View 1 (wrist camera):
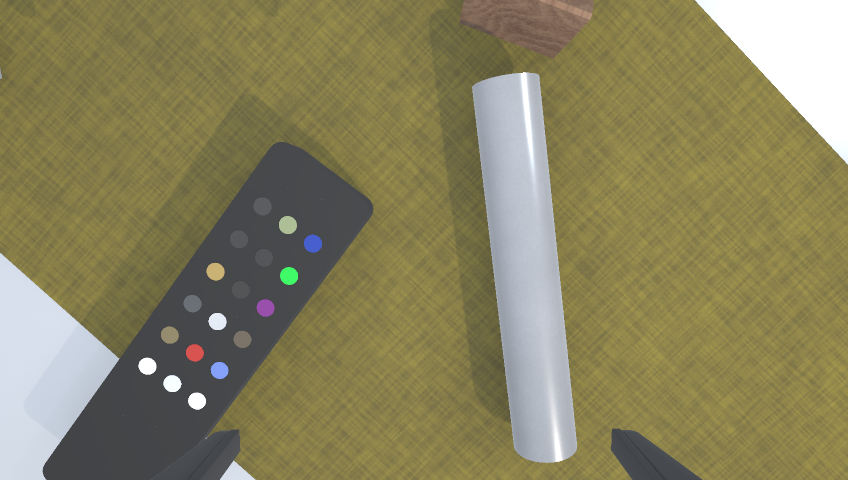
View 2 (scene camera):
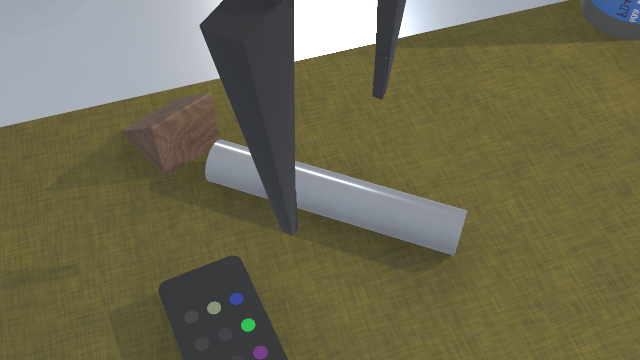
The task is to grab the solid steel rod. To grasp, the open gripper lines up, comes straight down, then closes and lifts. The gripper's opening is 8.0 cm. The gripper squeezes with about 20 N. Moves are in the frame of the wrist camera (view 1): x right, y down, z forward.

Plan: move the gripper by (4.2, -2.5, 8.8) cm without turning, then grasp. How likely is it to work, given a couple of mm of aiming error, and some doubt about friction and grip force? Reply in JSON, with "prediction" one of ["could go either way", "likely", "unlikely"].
{"prediction": "likely"}

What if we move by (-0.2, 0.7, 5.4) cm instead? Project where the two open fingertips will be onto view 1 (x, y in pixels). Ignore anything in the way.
(298, 389) and (538, 388)

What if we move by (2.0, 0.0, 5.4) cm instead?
(365, 370) and (606, 369)

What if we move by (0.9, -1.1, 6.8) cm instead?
(337, 329) and (559, 329)

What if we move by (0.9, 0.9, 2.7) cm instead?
(310, 431) and (602, 431)

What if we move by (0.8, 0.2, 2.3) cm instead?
(304, 411) and (606, 411)
